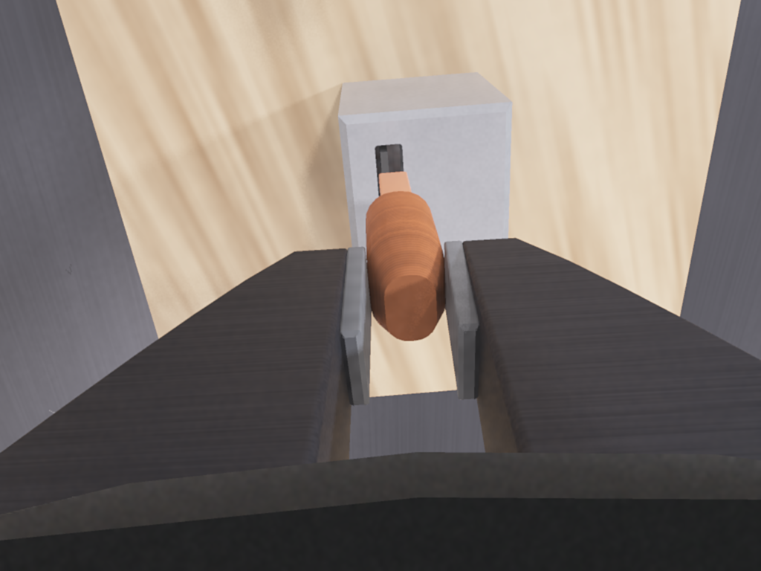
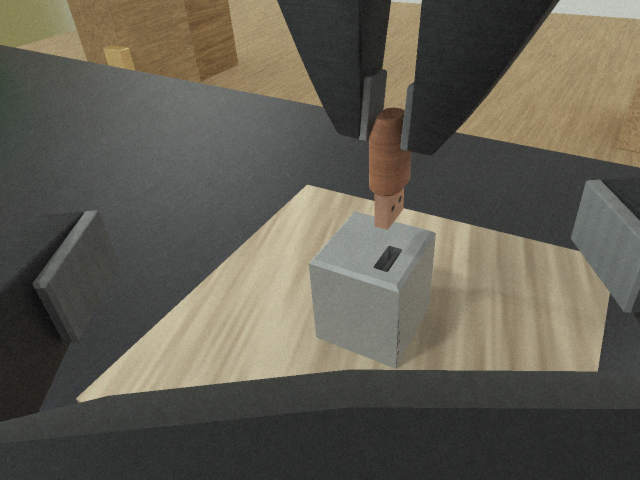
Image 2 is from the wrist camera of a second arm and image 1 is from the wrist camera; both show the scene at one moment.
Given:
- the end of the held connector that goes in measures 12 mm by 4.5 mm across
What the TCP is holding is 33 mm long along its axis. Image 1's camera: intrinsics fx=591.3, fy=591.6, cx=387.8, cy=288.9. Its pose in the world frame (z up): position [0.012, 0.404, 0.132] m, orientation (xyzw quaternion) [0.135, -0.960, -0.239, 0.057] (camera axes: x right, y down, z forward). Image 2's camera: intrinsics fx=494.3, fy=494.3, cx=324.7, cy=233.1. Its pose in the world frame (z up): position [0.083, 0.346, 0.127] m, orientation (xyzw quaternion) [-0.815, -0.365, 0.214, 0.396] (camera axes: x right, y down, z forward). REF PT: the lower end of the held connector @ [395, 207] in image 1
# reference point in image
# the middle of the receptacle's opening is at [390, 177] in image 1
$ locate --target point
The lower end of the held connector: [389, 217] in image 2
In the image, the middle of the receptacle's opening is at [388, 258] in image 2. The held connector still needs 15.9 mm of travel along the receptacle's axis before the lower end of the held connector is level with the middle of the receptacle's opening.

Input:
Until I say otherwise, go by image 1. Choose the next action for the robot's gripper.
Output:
It's lined up and straight, so push it straight in.
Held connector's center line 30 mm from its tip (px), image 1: [408, 295]
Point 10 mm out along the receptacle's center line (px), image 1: [393, 195]
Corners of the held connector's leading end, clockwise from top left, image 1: [378, 173], [406, 170], [410, 239], [384, 241]
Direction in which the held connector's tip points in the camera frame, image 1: [-0.04, -0.47, 0.88]
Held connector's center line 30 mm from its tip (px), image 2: [391, 125]
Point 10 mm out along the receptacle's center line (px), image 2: [388, 233]
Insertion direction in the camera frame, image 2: [0.06, 0.80, 0.60]
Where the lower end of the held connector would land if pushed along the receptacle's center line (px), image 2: [388, 258]
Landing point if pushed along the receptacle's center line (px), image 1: [390, 177]
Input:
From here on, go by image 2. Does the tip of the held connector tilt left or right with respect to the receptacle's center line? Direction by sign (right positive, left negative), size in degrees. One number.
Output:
0
